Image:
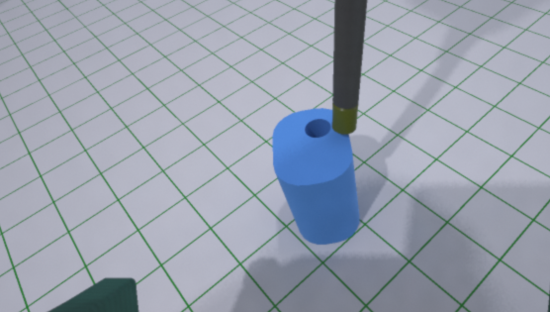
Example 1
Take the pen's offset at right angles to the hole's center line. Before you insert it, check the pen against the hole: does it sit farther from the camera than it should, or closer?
Closer

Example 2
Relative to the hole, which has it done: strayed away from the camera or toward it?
toward

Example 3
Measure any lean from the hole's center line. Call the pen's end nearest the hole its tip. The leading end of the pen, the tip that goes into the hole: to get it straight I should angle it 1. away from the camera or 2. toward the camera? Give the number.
1

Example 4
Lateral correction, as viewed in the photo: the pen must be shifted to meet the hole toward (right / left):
Left

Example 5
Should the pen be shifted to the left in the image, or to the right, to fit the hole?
It should be shifted to the left.

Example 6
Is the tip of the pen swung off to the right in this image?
No.

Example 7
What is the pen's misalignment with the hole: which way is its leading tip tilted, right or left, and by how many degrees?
Left, 9 degrees

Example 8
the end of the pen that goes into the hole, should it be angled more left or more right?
right
